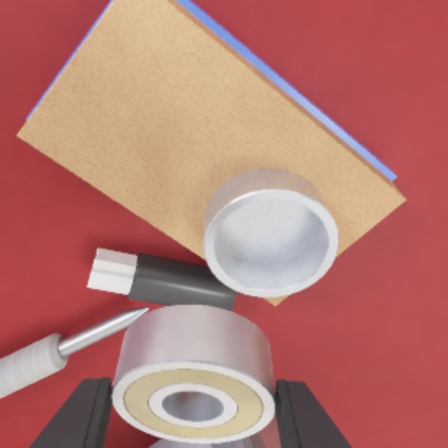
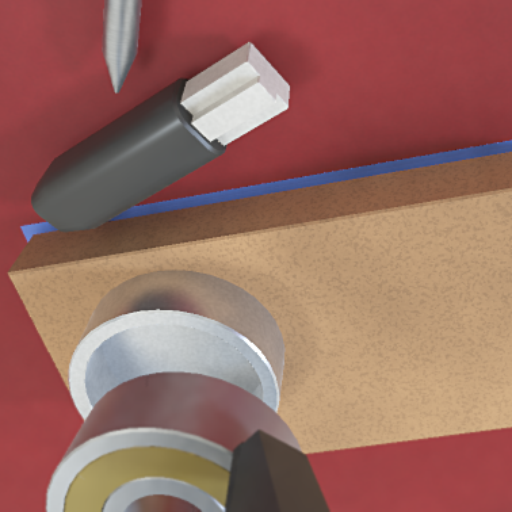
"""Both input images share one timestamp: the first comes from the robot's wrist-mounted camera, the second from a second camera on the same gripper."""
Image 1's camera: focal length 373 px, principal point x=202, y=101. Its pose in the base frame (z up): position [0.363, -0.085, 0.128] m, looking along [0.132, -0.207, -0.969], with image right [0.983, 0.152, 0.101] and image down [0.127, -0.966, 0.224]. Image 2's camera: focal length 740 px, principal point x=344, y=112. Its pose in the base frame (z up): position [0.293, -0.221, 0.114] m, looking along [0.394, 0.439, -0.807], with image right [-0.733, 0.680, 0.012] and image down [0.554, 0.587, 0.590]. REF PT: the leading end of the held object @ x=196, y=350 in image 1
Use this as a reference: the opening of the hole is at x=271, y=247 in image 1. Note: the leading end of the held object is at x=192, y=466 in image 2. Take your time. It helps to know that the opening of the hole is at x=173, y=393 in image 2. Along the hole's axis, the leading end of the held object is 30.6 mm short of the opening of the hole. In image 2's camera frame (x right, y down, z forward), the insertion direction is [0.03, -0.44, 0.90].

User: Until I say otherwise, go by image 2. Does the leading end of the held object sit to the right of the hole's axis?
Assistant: yes
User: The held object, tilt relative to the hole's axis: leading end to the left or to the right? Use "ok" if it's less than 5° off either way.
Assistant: right
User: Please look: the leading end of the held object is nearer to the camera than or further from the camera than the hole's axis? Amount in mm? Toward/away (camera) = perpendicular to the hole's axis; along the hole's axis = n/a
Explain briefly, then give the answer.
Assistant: Image 2: leading end at x=192, y=466, hole at x=173, y=393
Image 1: leading end at x=196, y=350, hole at x=271, y=247
Let g be the gap along the axis, d the offset away from image 2's camera, and s the offset to the right in image 2
s ≈ 6.2 mm
In image 2 it looks 9.0 mm out along the axis: 0.75 g + 0.66 d - 0.02 s = 9.0
In image 1 it looks -21.8 mm across the axis (right is positive): 0.99 d - 0.14 s = -21.8
Solving: g = 30.8 mm, d = -21.1 mm
Final answer: nearer, 21.1 mm
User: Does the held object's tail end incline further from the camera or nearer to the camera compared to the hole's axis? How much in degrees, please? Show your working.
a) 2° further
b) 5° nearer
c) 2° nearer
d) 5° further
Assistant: If it were straight, the held object would be seen about 53° from end-on
It's seen about 48° from end-on
Its tail end leans 53 - 48 = 5° nearer to the camera, so its leading end points further from the camera
Final answer: b
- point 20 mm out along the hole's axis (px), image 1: x=283, y=304
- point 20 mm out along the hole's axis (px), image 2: x=146, y=485
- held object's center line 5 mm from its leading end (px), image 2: x=181, y=495
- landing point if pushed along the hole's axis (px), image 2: x=227, y=320
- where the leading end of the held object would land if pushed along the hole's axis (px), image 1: x=198, y=252
